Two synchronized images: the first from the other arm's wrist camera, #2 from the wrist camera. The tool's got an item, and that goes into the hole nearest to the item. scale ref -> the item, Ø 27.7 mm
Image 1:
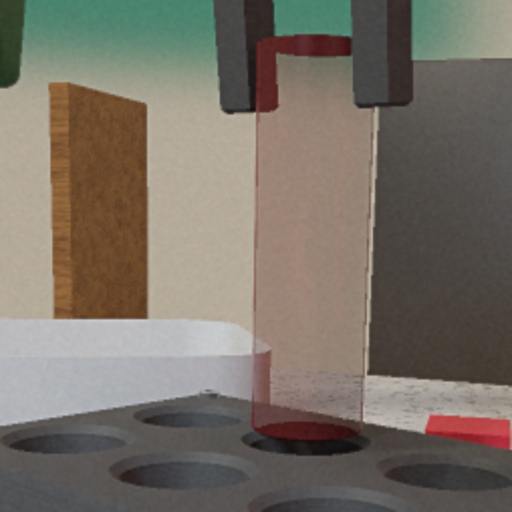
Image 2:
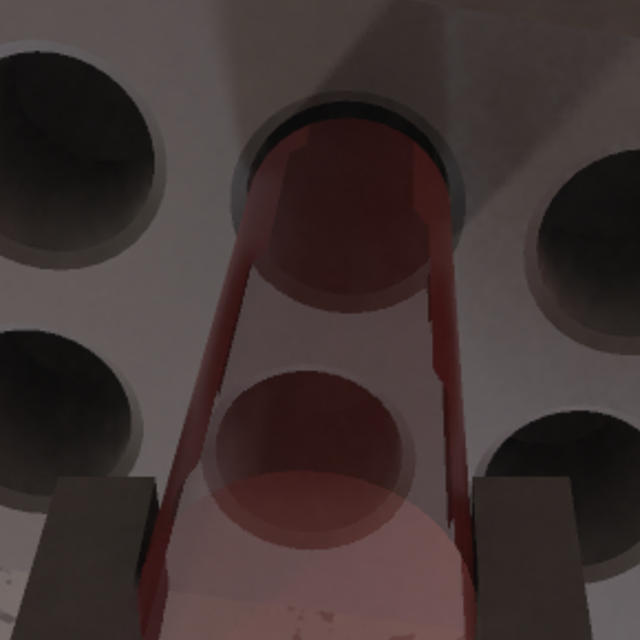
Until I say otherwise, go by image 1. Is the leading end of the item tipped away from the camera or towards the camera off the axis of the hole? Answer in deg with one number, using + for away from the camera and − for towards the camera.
0
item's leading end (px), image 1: (306, 431)
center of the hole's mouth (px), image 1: (306, 440)
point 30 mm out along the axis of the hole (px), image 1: (309, 320)
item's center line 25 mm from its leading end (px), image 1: (309, 331)
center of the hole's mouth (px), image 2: (348, 206)
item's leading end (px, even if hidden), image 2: (349, 214)
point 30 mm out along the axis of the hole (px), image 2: (340, 295)
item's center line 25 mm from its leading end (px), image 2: (341, 288)
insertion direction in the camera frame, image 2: [0.00, -0.48, 0.88]
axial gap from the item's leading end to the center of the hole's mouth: 2.3 mm
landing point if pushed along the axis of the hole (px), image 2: (349, 208)
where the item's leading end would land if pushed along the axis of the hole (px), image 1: (306, 440)
